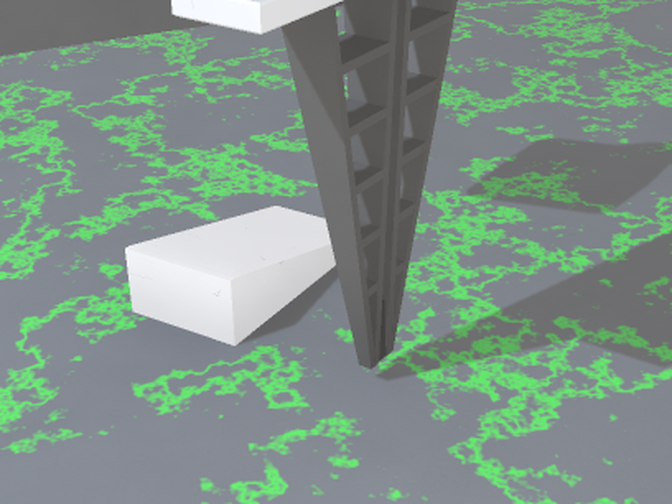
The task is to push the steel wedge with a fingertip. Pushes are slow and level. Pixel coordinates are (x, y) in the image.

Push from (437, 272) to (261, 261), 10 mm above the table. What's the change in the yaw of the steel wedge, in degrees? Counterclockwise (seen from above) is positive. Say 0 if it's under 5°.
0

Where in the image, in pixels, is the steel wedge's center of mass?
(238, 265)
